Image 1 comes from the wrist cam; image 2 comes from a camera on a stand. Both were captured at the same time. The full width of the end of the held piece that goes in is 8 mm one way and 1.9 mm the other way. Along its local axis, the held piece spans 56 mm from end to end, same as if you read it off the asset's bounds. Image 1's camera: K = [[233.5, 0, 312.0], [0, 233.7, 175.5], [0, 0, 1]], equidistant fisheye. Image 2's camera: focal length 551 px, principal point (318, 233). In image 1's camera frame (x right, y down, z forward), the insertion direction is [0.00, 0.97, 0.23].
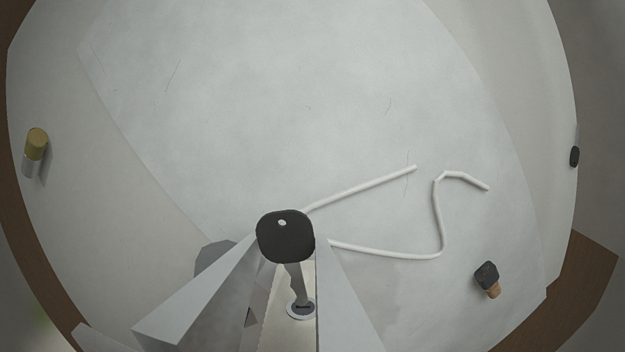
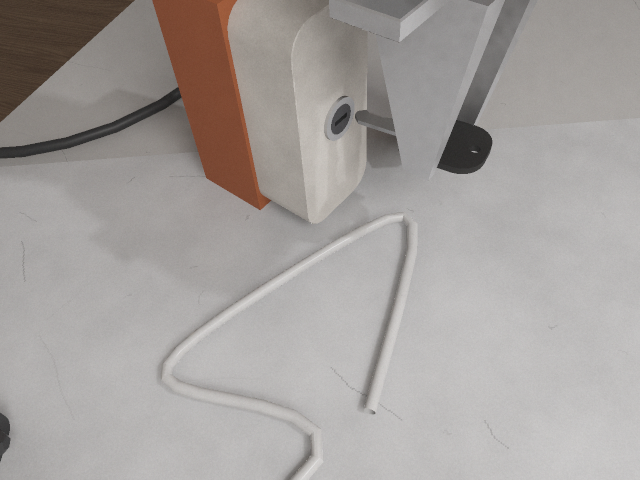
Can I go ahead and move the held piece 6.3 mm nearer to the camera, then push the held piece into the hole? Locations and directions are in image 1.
Not yet. That move goes the wrong way. Swing the held piece's rear end 9 degrees to the right, pivoting on its tip. Shift the held piece 6.3 mm further from the camera. Then guide it straight in.
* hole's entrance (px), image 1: (303, 307)
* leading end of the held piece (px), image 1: (302, 304)
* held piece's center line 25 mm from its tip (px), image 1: (293, 269)
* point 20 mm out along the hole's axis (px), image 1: (302, 281)
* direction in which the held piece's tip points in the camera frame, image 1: [0.16, 0.96, 0.21]
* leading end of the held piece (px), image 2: (356, 114)
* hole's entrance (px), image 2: (341, 119)
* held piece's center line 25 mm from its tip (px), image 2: (412, 132)
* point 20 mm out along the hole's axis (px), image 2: (379, 136)
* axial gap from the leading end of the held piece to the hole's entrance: 8.1 mm
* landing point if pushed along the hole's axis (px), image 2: (340, 107)
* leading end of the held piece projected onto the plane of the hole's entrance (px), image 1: (302, 314)

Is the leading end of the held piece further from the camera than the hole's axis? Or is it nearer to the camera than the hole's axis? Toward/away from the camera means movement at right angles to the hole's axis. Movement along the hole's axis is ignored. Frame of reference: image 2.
nearer

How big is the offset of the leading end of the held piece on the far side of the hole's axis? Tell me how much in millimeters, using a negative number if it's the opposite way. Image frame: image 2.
-4.4
